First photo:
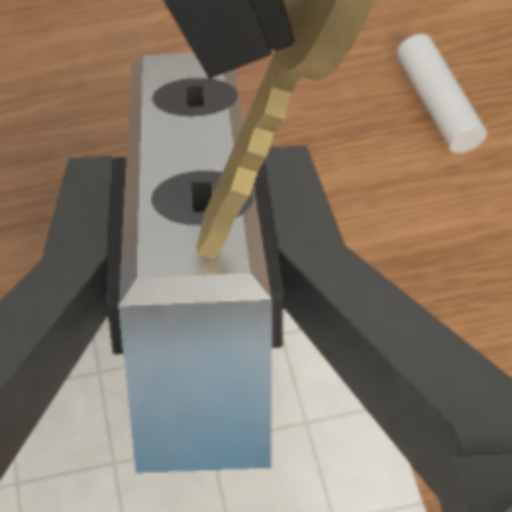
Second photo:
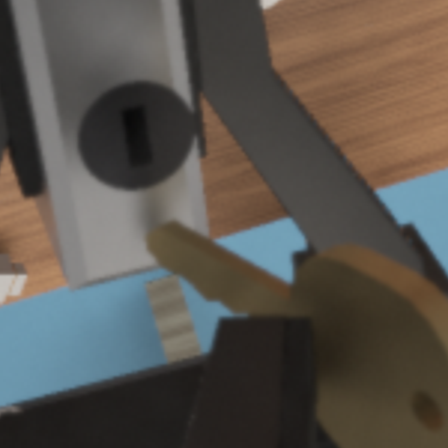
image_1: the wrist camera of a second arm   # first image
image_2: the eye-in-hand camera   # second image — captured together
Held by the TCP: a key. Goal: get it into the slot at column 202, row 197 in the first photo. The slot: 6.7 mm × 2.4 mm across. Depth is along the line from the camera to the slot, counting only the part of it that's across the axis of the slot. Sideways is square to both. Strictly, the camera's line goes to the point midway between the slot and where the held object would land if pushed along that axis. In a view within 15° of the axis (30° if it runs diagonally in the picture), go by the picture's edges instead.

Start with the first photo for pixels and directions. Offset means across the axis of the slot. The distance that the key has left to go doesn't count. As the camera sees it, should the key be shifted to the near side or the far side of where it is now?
the far side
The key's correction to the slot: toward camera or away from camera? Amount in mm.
Away from camera, 12 mm.
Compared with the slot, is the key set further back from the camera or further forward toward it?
Further forward
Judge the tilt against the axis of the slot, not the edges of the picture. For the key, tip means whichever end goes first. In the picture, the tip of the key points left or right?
left
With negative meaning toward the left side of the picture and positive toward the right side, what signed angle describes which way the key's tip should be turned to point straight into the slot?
+22°
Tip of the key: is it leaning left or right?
Left.
